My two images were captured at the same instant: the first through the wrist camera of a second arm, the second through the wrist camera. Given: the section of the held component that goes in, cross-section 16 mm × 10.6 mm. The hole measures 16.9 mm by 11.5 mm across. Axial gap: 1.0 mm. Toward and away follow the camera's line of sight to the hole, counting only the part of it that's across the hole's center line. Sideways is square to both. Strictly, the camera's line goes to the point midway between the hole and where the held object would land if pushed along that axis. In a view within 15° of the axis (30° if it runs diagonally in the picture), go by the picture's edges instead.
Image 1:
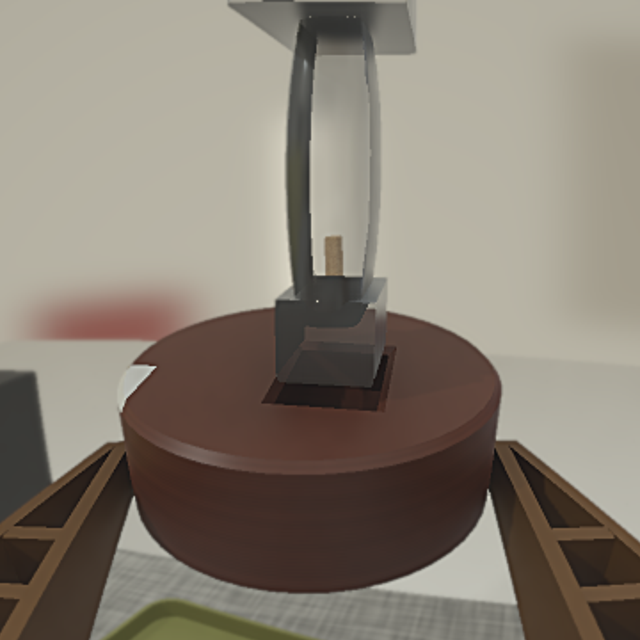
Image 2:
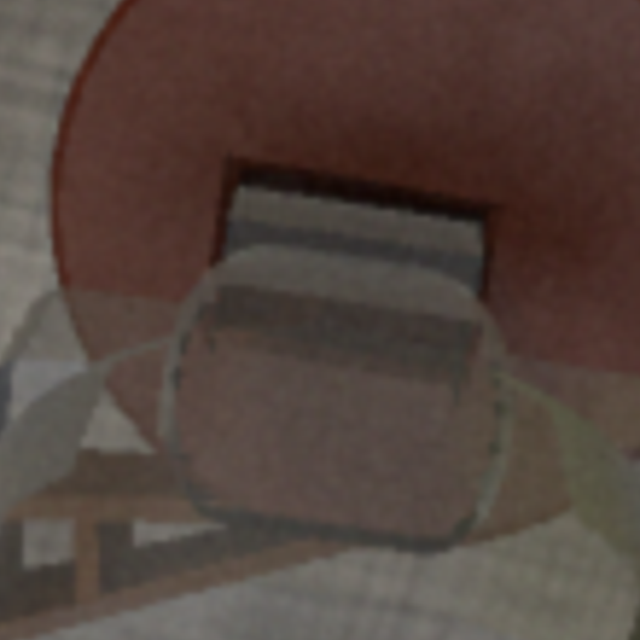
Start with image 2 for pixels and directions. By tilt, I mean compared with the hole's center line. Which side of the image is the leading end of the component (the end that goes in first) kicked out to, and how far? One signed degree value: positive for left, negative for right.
6°
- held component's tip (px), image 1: [335, 364]
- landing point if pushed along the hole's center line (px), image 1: [335, 371]
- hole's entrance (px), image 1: [335, 371]
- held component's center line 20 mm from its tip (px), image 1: [337, 193]
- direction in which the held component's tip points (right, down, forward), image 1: [-0.01, 0.91, 0.41]
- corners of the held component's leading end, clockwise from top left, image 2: [244, 188], [471, 224], [445, 365], [223, 331]
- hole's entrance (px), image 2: [348, 273]
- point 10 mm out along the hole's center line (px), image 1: [335, 291]
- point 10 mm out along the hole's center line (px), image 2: [328, 313]
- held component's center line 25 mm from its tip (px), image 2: [338, 395]
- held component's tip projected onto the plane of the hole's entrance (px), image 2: [348, 274]
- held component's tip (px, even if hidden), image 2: [346, 277]
